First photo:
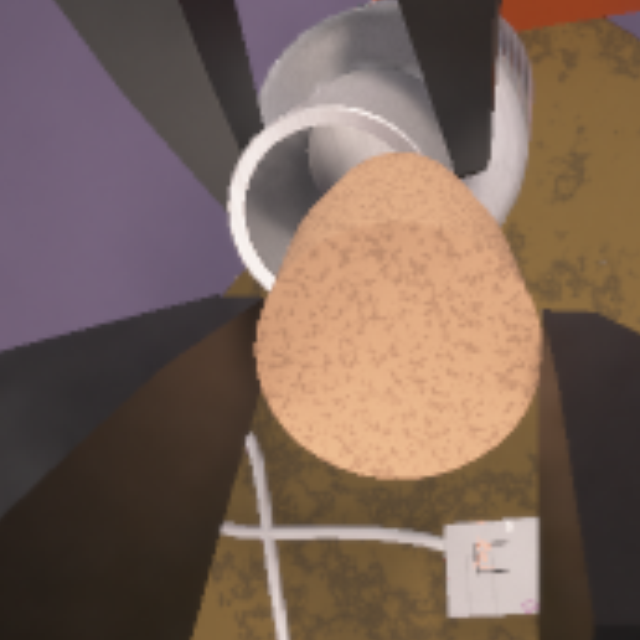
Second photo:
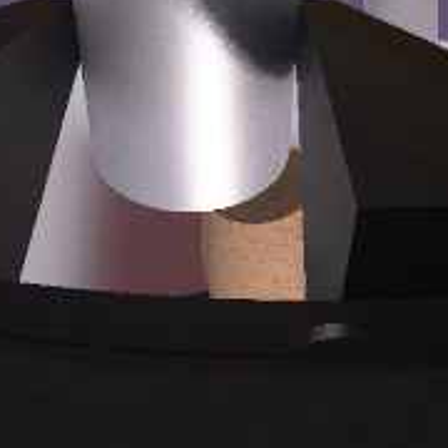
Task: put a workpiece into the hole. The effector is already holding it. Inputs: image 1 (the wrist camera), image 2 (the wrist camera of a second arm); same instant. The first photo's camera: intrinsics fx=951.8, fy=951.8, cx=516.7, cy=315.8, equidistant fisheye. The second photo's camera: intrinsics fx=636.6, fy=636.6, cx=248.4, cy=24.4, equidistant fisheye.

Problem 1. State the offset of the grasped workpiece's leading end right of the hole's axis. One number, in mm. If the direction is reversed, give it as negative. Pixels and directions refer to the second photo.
12.6
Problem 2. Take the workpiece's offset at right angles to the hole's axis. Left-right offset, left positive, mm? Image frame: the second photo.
-12.6 mm
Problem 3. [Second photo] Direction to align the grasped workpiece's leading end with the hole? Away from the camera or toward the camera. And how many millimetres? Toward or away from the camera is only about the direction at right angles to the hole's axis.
Toward, 1.0 mm
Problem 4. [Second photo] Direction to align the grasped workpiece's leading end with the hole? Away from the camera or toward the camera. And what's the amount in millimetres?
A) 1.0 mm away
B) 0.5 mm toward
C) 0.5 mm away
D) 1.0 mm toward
D
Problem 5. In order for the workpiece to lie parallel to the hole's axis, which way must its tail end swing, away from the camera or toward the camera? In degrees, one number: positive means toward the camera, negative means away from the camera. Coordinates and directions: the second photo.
4.1
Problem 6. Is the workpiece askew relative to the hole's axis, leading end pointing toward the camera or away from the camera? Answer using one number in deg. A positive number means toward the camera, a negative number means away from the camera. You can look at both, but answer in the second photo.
4.1
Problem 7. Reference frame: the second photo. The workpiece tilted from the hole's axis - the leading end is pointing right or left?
Left
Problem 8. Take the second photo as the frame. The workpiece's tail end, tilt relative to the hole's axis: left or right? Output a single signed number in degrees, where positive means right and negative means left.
7.6
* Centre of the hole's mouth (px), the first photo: [332, 216]
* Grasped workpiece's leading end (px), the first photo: [399, 223]
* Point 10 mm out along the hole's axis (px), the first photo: [318, 234]
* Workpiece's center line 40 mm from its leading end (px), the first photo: [399, 341]
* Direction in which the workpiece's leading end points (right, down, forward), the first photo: [-0.11, -0.42, 0.90]
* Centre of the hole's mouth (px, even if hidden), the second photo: [191, 144]
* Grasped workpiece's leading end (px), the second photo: [258, 180]
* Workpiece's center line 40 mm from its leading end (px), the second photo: [275, 292]
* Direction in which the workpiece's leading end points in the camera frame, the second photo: [-0.11, -0.84, -0.53]
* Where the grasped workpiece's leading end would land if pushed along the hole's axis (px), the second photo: [259, 141]
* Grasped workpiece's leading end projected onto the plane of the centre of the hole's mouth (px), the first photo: [408, 206]
